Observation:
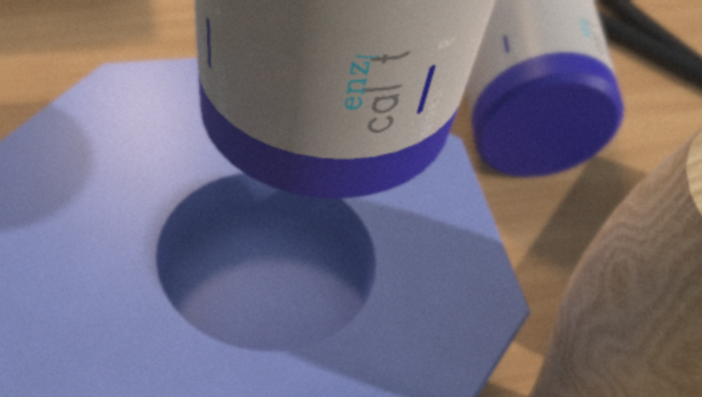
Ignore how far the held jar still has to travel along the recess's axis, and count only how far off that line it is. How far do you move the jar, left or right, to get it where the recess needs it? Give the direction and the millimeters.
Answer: 7 mm left
